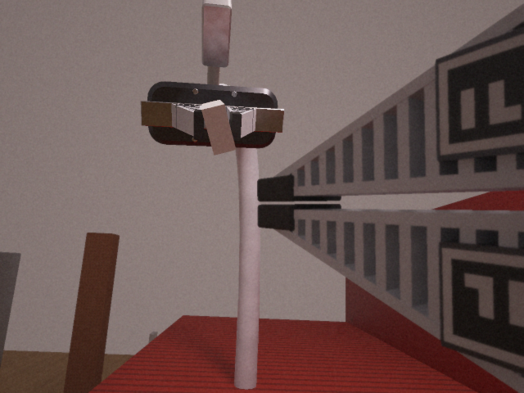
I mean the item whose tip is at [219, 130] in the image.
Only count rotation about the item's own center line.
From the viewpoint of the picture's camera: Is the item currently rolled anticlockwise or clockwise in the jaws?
Anticlockwise
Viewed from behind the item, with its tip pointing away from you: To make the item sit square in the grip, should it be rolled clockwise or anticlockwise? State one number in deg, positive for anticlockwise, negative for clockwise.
17
